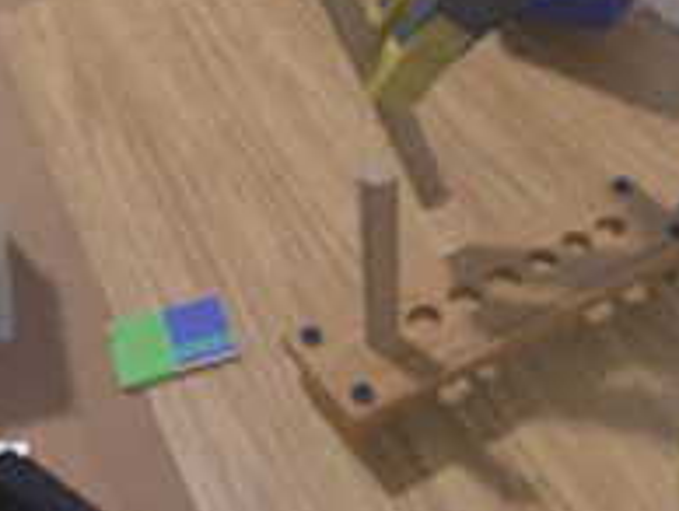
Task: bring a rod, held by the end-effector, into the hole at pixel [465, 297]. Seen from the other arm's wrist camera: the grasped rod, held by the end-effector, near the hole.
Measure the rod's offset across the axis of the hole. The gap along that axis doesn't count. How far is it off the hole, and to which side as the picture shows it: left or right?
8 mm to the left
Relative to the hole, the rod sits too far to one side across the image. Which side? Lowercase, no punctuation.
left
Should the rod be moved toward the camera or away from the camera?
toward the camera
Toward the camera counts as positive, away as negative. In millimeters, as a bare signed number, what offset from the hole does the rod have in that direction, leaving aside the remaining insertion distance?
-24
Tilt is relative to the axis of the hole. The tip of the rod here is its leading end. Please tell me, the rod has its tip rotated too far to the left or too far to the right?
Too far to the right.
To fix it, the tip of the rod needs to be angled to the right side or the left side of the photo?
It needs to be angled to the left side.
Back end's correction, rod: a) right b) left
a
